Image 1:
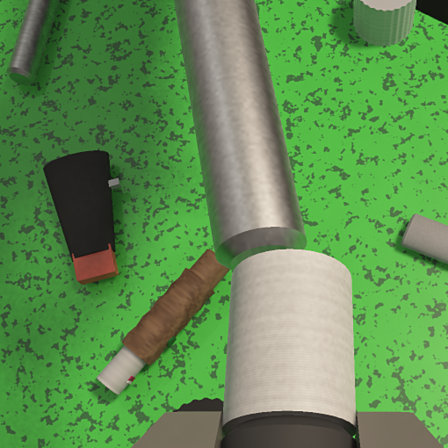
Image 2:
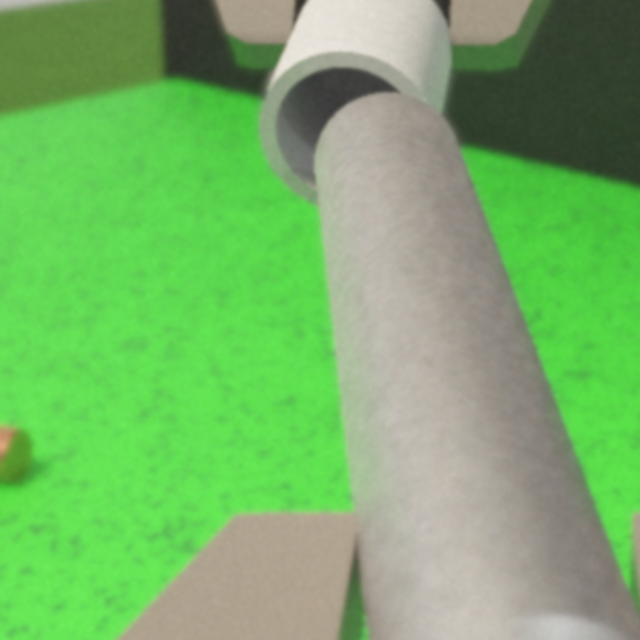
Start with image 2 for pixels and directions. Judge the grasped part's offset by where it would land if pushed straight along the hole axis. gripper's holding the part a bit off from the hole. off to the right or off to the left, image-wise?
to the right
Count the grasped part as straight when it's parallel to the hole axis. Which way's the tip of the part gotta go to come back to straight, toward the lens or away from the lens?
Toward
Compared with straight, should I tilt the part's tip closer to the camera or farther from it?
Closer to the camera.
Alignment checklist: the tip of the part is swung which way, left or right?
left
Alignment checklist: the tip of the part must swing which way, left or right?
right
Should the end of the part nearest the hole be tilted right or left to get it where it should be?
right
